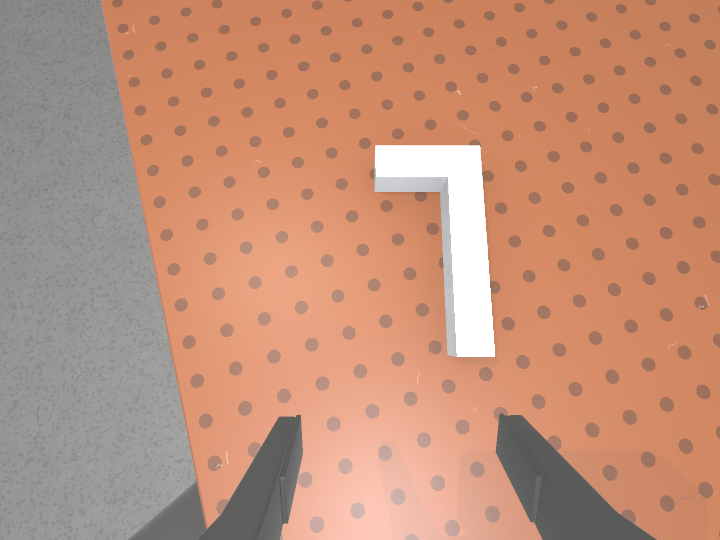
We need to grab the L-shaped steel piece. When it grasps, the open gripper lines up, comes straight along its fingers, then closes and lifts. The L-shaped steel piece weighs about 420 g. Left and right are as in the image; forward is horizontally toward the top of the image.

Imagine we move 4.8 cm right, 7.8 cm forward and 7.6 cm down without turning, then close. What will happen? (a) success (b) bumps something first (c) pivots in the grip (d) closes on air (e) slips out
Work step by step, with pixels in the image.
Open fingertips: (422, 238) and (522, 237)
Their height above the table: 1.6 cm
Way in: clear.
The fingers overlap it by 0.6 cm from their tips.
Width at the pads: 1.8 cm
Once gripped, the pads press on it head-on.
Weight: about 420 g
Center of mass: (449, 228)
The pads can hold that.
Answer: a
